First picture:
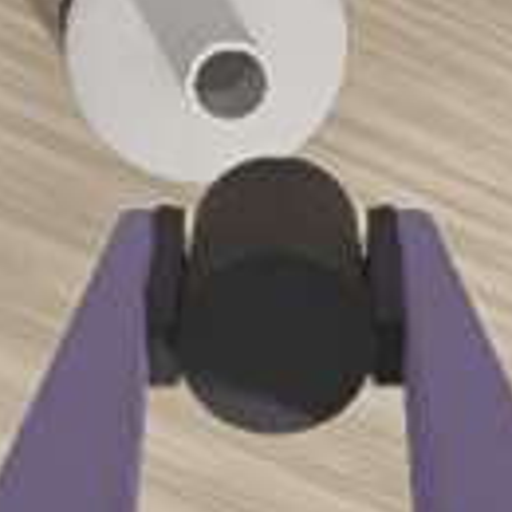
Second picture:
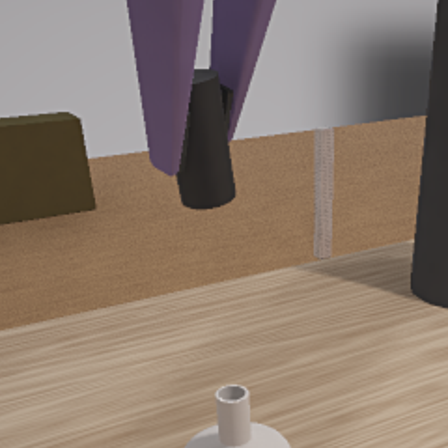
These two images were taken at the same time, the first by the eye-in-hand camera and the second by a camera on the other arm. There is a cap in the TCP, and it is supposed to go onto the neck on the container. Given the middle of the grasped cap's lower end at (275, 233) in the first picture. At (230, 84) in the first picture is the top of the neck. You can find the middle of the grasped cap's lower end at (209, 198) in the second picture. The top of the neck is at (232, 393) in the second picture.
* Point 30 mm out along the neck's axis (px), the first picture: (266, 142)
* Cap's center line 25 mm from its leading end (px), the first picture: (275, 324)
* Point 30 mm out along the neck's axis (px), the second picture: (225, 308)
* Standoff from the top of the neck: 63 mm
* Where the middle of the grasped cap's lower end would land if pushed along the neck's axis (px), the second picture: (225, 398)
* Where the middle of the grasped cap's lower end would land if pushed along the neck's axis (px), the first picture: (198, 86)
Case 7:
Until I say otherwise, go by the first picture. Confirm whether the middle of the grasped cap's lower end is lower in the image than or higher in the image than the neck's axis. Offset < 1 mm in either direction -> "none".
none
